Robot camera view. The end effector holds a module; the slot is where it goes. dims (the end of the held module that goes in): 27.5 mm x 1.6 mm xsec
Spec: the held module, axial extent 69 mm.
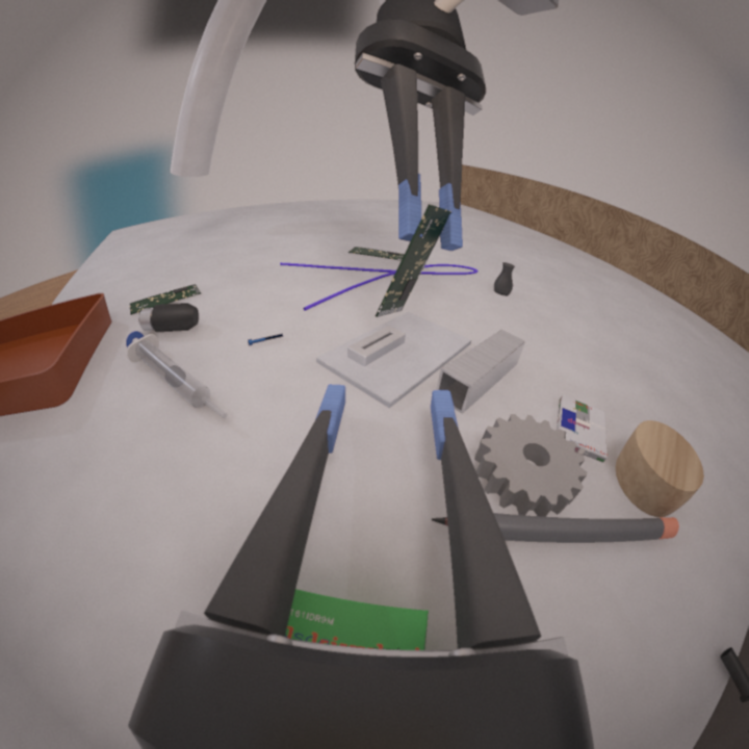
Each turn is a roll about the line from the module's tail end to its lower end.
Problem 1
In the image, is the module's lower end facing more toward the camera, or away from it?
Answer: away

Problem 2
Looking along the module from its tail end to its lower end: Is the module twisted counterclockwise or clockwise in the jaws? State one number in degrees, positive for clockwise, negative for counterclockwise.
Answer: -30

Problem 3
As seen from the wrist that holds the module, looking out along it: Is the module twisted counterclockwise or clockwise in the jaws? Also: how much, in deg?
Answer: counterclockwise, 30 deg
